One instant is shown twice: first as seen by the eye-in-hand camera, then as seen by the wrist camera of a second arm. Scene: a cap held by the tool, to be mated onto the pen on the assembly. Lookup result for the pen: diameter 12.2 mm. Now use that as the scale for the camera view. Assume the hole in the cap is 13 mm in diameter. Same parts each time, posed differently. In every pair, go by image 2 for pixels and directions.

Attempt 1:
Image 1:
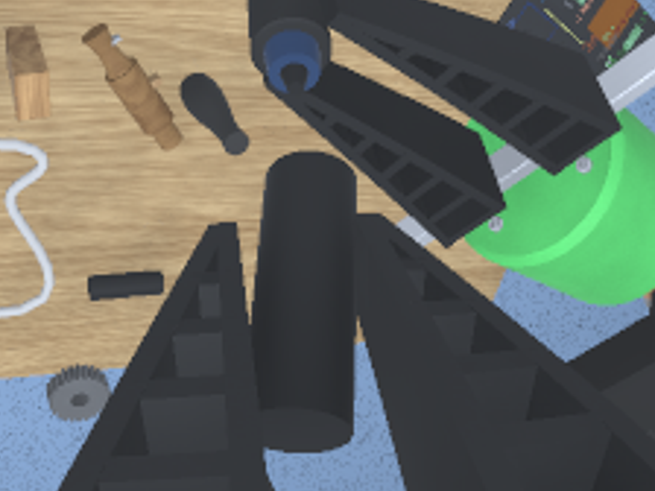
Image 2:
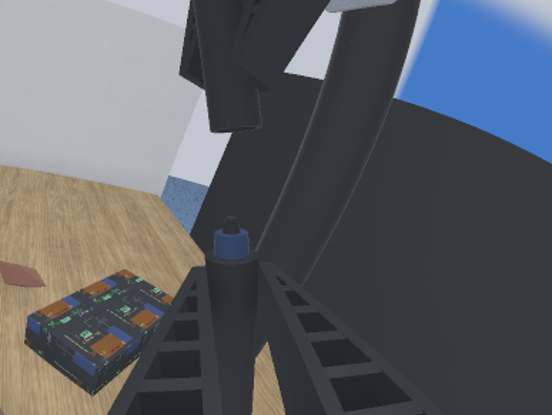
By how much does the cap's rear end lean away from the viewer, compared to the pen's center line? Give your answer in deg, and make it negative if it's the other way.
5
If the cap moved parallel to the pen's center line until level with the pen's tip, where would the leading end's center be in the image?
[238, 216]
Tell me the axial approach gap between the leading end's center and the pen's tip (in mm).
28 mm

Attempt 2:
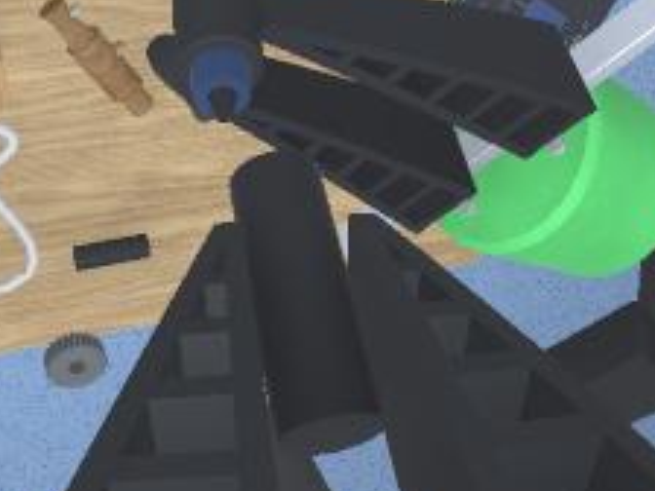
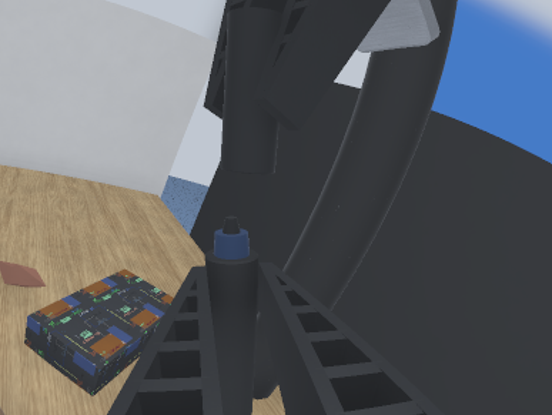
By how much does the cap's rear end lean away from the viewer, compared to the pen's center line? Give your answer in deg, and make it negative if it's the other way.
-1
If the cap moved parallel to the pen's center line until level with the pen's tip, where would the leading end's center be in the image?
[248, 221]
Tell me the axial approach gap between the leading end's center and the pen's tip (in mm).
16 mm

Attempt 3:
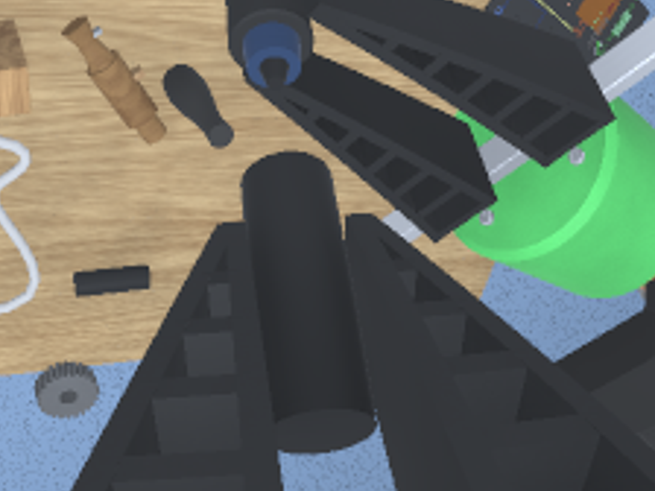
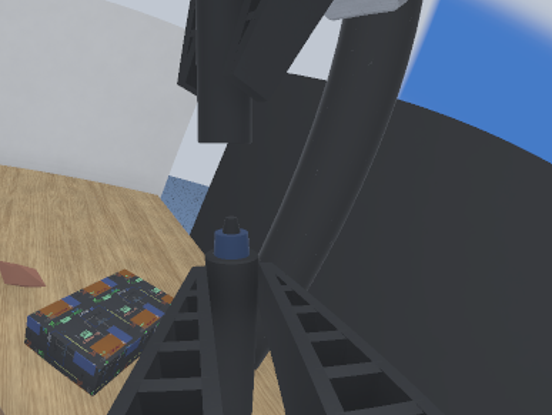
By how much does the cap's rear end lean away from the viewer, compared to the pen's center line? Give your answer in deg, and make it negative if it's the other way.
-1
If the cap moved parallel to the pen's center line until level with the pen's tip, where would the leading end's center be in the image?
[226, 218]
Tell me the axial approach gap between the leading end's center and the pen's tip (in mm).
24 mm

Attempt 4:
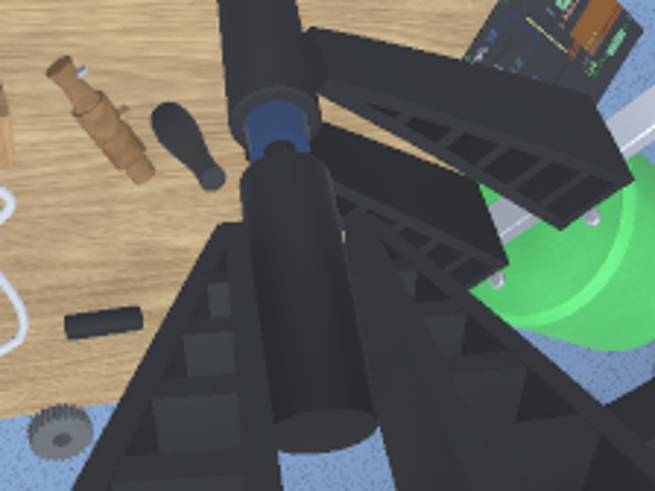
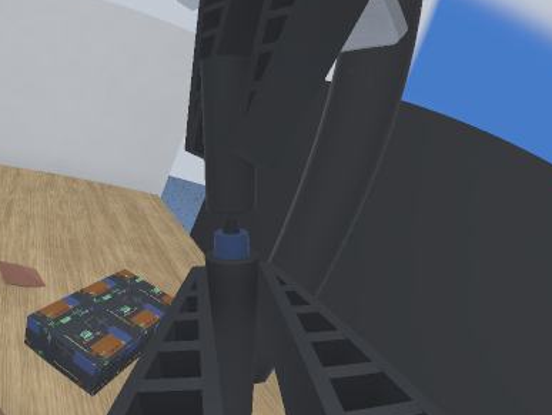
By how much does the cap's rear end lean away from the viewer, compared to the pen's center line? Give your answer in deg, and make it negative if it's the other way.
0
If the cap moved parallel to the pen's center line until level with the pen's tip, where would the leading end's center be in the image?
[231, 217]
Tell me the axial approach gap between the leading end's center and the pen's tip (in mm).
3 mm
